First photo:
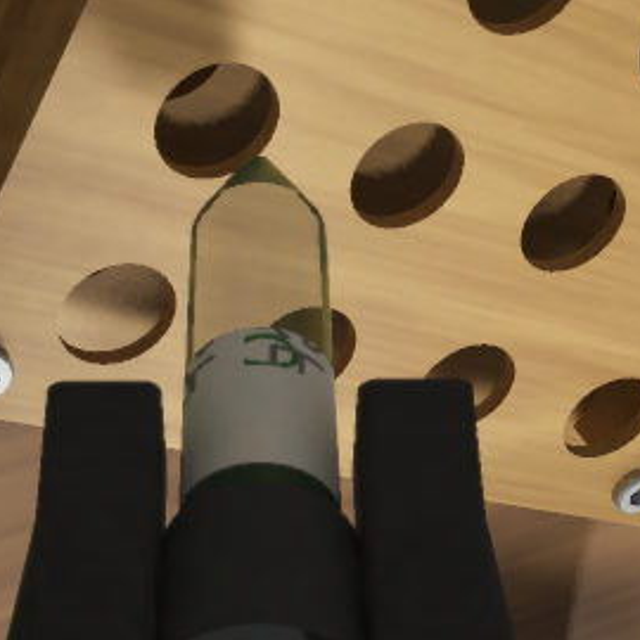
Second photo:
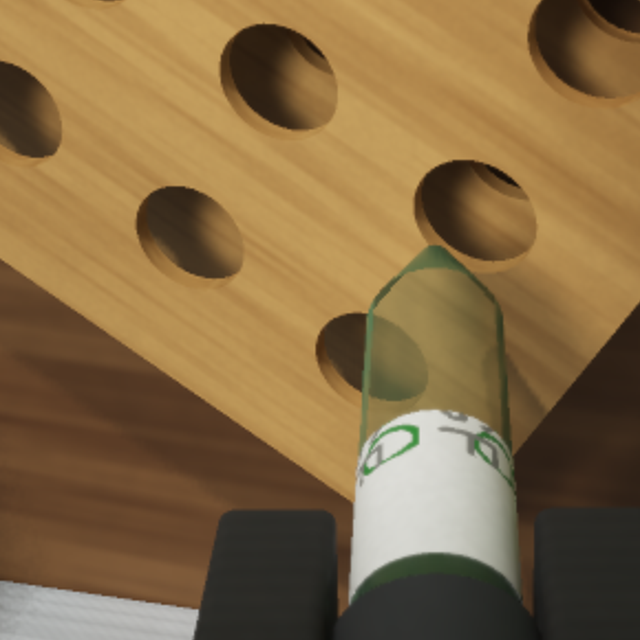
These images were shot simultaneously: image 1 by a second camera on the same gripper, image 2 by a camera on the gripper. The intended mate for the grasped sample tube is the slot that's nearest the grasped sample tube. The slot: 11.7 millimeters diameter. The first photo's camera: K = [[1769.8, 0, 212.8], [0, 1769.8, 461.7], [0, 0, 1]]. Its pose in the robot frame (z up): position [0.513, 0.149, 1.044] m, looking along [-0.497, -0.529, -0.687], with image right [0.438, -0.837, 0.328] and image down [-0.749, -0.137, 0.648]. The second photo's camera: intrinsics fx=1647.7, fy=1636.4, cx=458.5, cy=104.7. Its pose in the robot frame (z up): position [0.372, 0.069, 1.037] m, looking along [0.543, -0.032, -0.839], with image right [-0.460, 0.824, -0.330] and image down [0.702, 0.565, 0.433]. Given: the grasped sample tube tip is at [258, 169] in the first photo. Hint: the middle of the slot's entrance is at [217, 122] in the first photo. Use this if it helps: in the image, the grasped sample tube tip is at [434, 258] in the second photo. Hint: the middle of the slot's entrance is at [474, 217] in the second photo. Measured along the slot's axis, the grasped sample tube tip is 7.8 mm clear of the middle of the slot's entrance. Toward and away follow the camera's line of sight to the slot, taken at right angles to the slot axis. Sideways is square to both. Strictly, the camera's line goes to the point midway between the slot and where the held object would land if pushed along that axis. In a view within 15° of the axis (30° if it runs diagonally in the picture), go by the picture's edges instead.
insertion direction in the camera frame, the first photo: [-0.33, -0.65, 0.69]
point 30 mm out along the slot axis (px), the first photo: [348, 326]
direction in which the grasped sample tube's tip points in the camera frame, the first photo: [0.02, -0.69, 0.72]
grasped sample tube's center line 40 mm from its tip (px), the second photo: [435, 598]
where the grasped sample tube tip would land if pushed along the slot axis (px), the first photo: [227, 121]
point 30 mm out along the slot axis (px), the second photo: [343, 414]
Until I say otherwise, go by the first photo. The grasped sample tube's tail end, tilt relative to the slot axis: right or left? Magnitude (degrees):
left, 17.8 deg
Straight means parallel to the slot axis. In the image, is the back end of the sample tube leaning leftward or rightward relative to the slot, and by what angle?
Leftward, 17.8°
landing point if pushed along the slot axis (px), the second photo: [464, 213]
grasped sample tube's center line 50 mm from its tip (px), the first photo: [260, 613]
